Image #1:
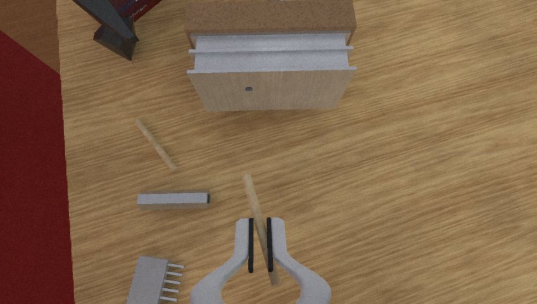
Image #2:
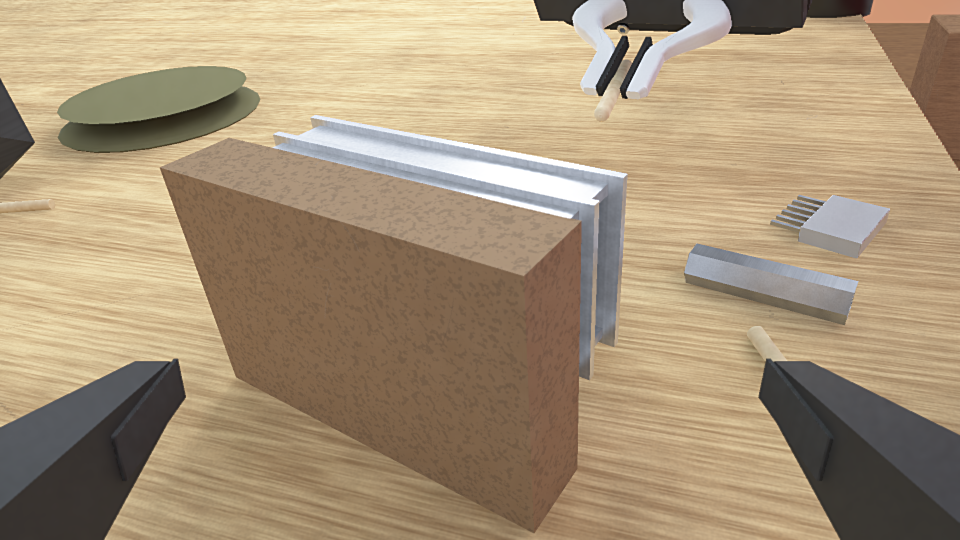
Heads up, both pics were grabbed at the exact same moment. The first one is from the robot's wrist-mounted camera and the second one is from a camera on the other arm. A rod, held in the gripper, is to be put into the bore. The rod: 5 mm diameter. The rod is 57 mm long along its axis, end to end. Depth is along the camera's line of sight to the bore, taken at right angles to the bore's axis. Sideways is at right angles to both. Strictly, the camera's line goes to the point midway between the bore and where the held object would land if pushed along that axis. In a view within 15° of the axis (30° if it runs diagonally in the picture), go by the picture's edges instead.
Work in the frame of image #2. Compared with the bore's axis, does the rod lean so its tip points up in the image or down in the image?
Down
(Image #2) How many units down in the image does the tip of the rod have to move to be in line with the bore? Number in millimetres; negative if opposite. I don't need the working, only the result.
+4.7
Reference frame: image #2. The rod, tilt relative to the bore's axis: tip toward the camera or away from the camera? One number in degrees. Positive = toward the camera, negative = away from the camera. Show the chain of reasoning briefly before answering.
Tip at (600, 116)
50 mm back along its center line: (623, 71)
If it were straight, that would be at (659, 72)
The difference has a component of 26.1 px away from the camera
At about 2.58 px/mm, that's 26.1 / 2.58 = 10.1 mm
Its rear end leans asin(10.1 / 50) = 12° that way, so its tip points toward the camera
=> +12
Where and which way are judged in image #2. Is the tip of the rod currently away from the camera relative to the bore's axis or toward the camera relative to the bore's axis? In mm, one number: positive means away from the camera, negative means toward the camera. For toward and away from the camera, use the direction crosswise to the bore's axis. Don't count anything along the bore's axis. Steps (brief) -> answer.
Image #2: tip at (600, 116), bore at (500, 214)
Image #1: tip at (245, 173), bore at (248, 89)
Let g be the gap along the axis, d the offset away from image #2's camera, and s the offset downward in image #2
s ≈ -4.7 mm
In image #2 it looks 44.0 mm out along the axis: 0.68 g - 0.73 d - 0.01 s = 44.0
In image #1 it looks 45.3 mm out along the axis: 0.85 g + 0.33 d + 0.42 s = 45.3
Solving: g = 58.0 mm, d = -6.2 mm
=> -6.2
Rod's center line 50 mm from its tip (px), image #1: (271, 267)
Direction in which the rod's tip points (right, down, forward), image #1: [-0.29, -0.92, 0.28]
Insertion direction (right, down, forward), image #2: [-0.56, 0.49, -0.67]
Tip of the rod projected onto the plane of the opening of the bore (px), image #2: (503, 189)
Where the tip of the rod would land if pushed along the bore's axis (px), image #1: (245, 82)
